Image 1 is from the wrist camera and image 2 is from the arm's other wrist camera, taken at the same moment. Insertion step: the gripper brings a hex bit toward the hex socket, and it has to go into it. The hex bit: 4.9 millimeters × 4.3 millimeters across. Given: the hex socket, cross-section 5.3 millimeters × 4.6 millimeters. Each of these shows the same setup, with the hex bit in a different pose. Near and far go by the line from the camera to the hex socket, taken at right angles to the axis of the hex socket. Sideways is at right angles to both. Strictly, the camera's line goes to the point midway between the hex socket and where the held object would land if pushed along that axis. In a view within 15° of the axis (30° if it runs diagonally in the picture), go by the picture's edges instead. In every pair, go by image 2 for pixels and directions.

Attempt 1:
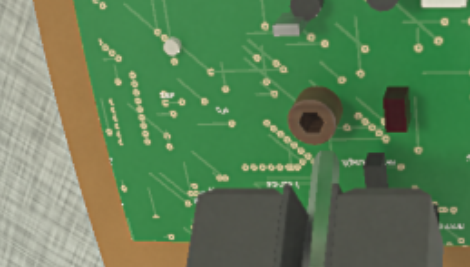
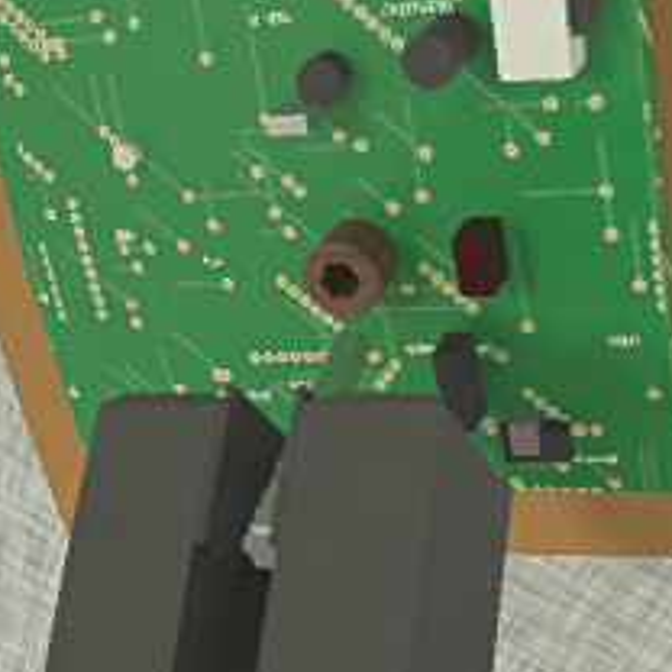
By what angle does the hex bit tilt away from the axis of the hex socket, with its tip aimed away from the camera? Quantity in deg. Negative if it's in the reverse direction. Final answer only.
8
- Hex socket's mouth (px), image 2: (339, 282)

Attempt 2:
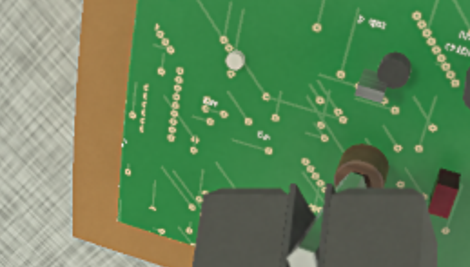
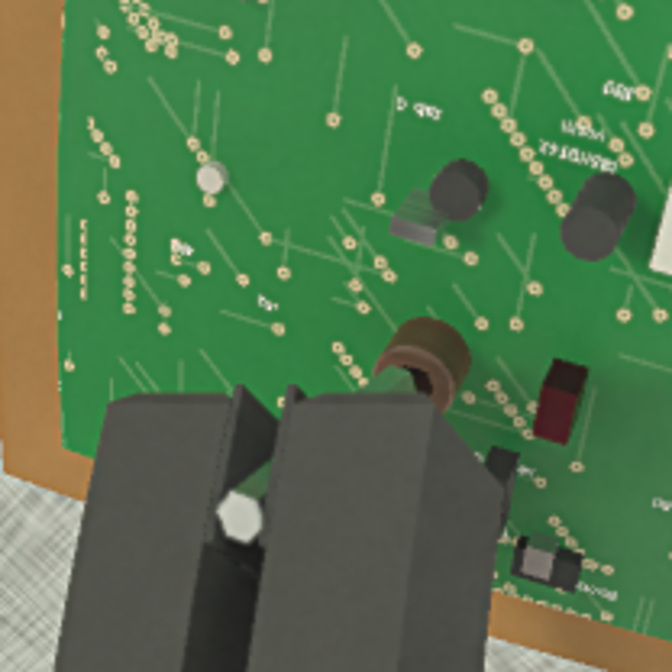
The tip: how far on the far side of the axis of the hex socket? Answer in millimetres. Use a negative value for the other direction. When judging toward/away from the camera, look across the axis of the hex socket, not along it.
-2.1
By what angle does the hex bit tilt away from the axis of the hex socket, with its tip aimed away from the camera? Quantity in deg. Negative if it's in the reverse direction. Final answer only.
12
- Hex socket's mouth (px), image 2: (412, 385)

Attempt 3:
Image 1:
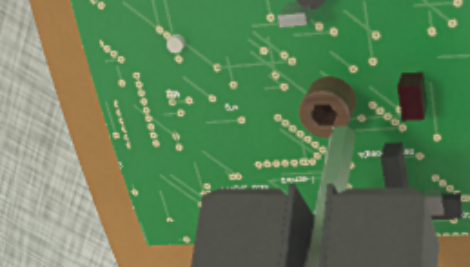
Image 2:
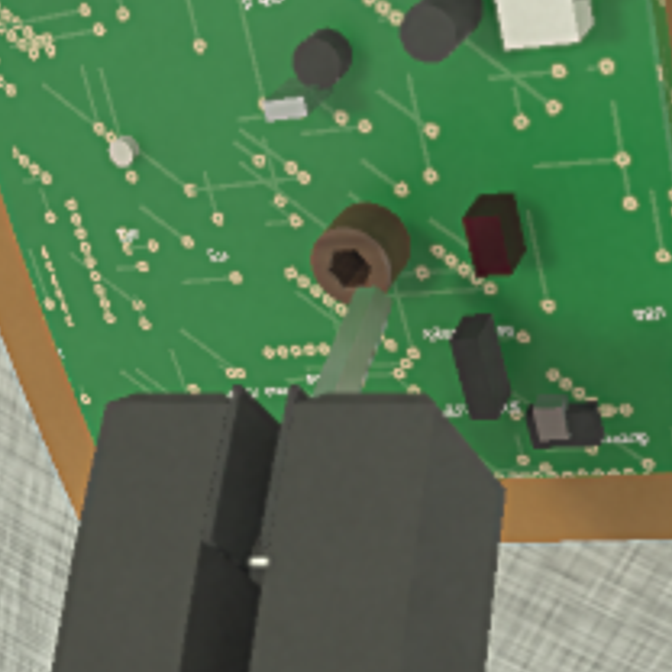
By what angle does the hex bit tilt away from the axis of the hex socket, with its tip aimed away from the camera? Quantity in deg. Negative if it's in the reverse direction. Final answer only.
-6
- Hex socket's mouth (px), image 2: (349, 269)

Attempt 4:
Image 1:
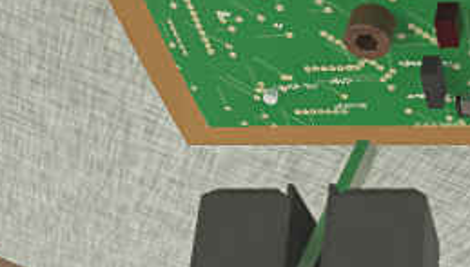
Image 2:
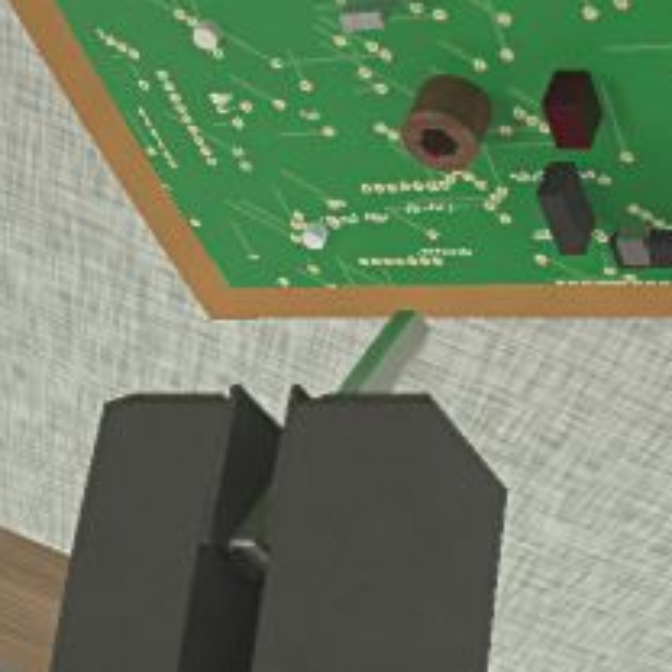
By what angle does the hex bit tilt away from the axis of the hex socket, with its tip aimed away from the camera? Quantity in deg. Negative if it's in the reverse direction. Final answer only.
15
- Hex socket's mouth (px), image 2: (437, 144)
